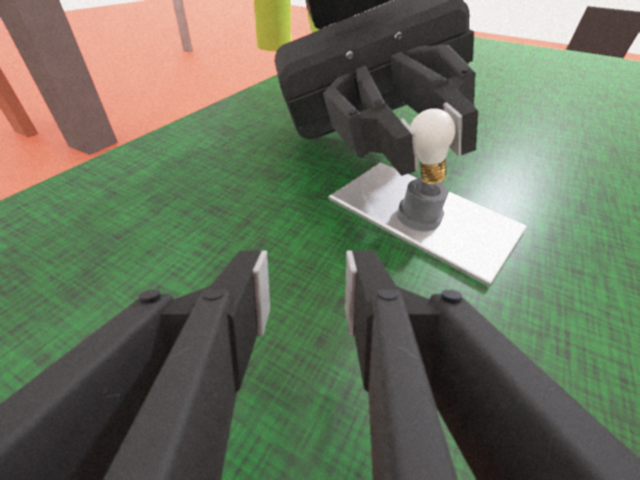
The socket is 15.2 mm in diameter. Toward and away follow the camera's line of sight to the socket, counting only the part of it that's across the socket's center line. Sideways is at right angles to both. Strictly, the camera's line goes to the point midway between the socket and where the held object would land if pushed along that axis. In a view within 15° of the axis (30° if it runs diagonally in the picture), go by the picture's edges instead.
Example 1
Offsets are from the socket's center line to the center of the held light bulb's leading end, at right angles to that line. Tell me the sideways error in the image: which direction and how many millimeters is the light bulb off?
Right, 0.9 mm

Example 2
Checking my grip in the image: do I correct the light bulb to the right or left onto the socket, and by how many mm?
Left, 0.9 mm

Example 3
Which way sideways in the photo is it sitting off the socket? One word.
right

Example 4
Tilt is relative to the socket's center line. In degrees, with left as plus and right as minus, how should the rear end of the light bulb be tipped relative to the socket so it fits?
-16°

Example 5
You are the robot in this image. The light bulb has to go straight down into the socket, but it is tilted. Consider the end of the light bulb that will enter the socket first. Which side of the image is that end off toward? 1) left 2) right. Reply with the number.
2

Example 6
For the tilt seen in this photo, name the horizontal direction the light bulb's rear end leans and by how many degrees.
Left, 16°

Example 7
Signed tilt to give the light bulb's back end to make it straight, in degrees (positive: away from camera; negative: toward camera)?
+11°

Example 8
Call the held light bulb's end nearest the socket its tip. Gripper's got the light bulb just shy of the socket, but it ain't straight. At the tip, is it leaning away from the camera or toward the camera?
Away
